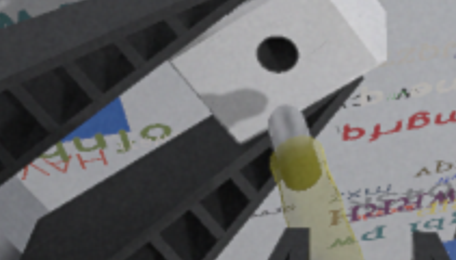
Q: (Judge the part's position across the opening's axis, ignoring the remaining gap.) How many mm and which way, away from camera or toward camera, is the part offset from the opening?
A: 6.4 mm away from the camera.
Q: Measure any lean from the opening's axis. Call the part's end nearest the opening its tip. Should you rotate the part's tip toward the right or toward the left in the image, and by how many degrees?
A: Toward the right, 17°
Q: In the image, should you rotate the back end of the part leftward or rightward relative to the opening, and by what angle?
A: Leftward, 17°
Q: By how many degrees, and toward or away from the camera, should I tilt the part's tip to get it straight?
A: 4 degrees, toward the camera.
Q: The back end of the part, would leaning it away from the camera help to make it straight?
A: Yes
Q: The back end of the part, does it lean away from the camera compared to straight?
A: No
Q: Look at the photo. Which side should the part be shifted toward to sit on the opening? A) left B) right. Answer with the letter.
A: A
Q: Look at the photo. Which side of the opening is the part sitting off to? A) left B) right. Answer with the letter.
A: B
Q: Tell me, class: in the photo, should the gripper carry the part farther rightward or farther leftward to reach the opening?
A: It should carry it farther leftward.
